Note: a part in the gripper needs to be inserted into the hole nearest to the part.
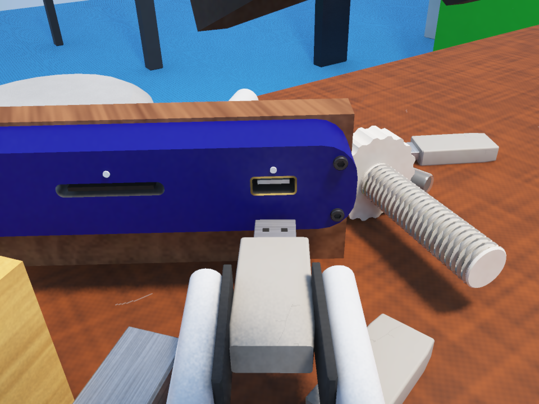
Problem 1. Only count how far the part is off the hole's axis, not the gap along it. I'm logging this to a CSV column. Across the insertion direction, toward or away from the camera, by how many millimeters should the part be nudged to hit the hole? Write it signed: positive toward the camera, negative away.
10.0

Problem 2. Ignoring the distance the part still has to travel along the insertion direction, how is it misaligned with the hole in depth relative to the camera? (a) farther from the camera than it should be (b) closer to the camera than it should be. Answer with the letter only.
a

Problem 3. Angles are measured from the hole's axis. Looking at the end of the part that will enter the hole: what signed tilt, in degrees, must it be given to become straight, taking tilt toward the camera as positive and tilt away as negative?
2°

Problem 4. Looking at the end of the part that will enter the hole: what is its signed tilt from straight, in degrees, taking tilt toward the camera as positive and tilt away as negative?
-2°

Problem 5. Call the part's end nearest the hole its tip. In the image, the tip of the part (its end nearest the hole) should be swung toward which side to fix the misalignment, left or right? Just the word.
left

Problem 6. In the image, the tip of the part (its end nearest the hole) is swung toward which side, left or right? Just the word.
right

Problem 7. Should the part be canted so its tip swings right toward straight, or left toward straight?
Left
